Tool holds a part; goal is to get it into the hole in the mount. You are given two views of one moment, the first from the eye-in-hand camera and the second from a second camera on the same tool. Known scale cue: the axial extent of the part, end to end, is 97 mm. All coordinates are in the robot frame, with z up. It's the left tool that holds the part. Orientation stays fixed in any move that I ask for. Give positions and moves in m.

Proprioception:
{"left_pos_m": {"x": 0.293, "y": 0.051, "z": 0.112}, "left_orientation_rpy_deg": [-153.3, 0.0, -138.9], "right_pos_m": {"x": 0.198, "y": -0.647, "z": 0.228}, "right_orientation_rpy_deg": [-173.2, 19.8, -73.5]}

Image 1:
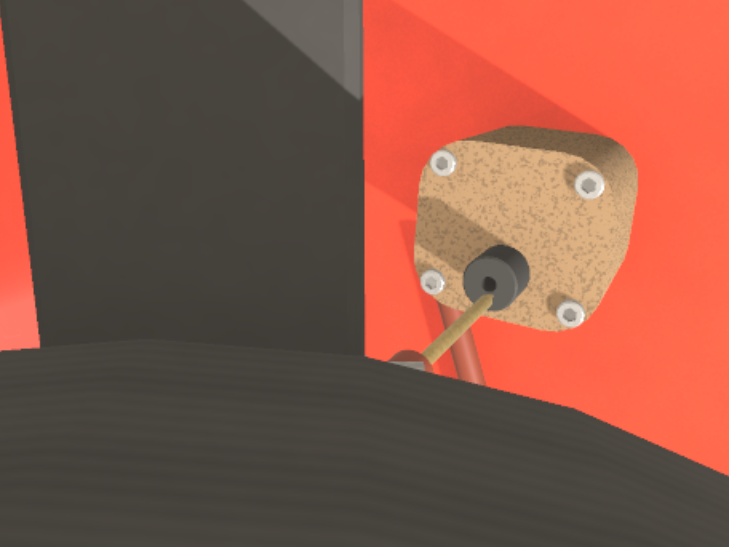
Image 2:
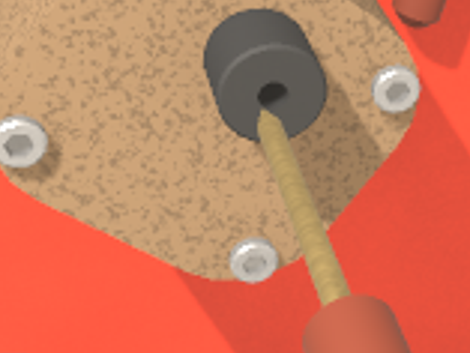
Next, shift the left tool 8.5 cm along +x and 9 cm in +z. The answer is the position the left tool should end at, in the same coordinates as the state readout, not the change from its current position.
{"x": 0.378, "y": 0.051, "z": 0.202}
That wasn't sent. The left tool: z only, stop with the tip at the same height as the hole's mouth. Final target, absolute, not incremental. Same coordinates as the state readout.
{"x": 0.293, "y": 0.051, "z": 0.106}
